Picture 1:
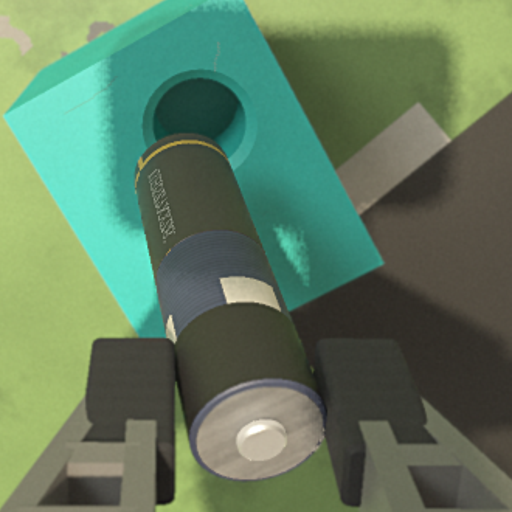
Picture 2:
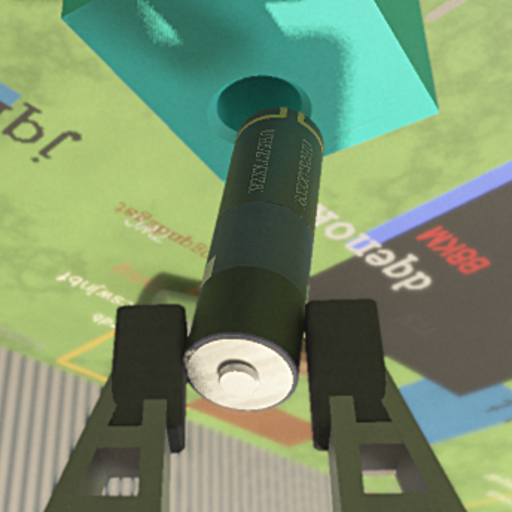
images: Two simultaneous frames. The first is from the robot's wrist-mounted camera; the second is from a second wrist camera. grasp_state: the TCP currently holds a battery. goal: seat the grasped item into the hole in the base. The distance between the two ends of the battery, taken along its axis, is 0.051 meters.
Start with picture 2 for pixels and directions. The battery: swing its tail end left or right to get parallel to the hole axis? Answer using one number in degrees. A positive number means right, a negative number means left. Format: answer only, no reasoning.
7.6

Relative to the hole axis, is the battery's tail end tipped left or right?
Left

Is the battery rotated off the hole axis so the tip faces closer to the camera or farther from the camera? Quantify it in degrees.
16.0 degrees farther

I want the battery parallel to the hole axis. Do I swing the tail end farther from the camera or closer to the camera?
Farther

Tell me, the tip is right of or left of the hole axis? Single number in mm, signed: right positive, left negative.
3.1

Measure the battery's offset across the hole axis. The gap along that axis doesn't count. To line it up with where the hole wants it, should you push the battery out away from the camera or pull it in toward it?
Push out

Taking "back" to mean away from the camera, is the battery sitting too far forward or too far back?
too far forward
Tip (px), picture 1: [181, 174]
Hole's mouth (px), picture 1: [199, 126]
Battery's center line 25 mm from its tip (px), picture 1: [213, 280]
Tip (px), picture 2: [279, 144]
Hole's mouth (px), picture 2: [259, 113]
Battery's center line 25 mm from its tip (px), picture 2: [262, 243]
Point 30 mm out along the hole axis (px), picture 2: [265, 258]
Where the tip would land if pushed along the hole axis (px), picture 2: [276, 93]
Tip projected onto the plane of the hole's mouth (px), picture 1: [180, 155]

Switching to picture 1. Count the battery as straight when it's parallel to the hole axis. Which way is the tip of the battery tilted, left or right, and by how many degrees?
Left, 8.2 degrees

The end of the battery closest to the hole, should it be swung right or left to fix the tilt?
It should be swung right.
